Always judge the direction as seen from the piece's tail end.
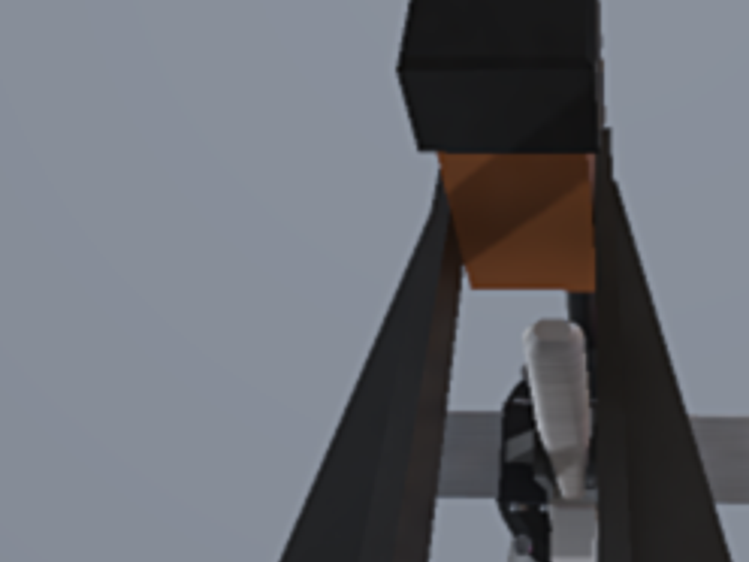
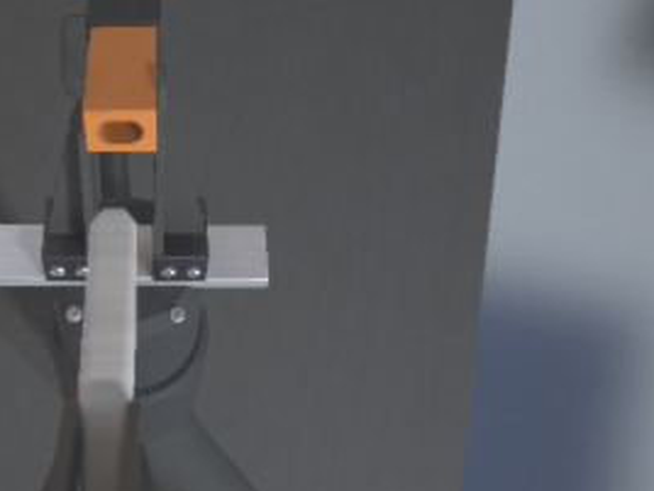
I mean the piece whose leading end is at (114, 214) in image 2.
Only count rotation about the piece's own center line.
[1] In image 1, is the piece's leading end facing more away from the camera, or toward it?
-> toward
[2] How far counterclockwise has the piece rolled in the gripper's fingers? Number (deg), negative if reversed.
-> 0
